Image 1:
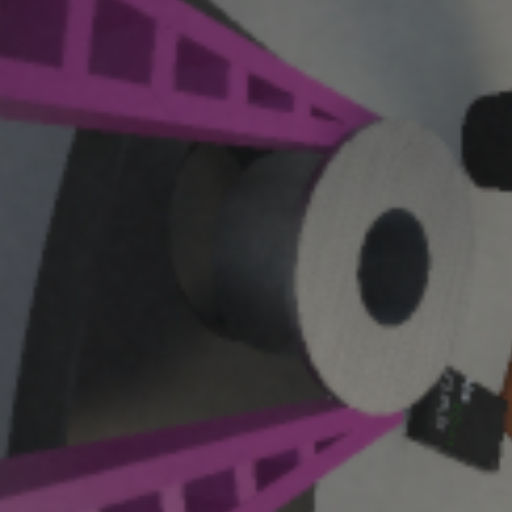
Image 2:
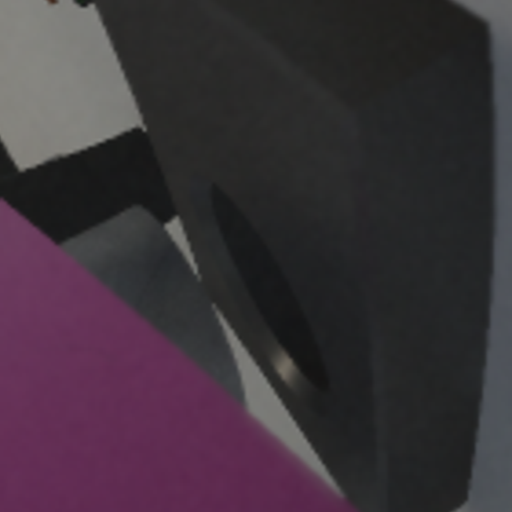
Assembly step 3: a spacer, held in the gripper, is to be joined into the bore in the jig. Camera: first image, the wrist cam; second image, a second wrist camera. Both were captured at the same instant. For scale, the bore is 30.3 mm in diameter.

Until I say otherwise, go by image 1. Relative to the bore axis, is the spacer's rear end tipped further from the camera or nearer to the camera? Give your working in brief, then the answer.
Leading end at [283, 252]
20 mm back along its center line: [379, 265]
If it were straight, that would be at [383, 253]
The difference has a component of 4.1 px nearer to the camera
At about 4.18 px/mm, that's 4.1 / 4.18 = 1.0 mm
Its rear end leans asin(1.0 / 20) = 3° that way, so its leading end points further from the camera
=> nearer
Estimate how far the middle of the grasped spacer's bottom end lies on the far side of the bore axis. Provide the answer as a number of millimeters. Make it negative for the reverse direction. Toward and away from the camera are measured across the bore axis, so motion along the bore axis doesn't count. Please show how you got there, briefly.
Image 1: leading end at [283, 252], bore at [245, 228]
Image 2: leading end at [186, 317], bore at [259, 295]
Let g be the gap along the axis, d the offset away from image 1's camera, and s the offset downward in image 1
s ≈ 3.7 mm
In image 1 it looks 5.9 mm out along the axis: 0.71 g + 0.71 d - 0.01 s = 5.9
In image 2 it looks 8.9 mm out along the axis: 0.98 g + 0.17 d - 0.11 s = 8.9
Solving: g = 9.7 mm, d = -1.4 mm
=> -1.4
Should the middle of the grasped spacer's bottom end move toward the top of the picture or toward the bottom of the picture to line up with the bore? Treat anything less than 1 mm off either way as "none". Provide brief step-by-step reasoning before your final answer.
Leading end at [283, 252], bore at [245, 228]
Gap along the axis ≈ 9.8 mm
Pushed straight in, it lands at [239, 252]
Its miss has a component of 24.6 px toward the bottom of the picture
Scale that way ≈ 6.67 px/mm
Offset = 24.6 / 6.67 = 3.7 mm
=> up
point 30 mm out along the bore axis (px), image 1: [390, 226]
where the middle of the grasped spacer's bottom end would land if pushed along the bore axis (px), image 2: [254, 276]
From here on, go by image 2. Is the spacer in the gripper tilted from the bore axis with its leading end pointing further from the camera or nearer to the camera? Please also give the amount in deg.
5° further
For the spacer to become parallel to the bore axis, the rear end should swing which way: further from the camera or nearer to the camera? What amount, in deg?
5° further
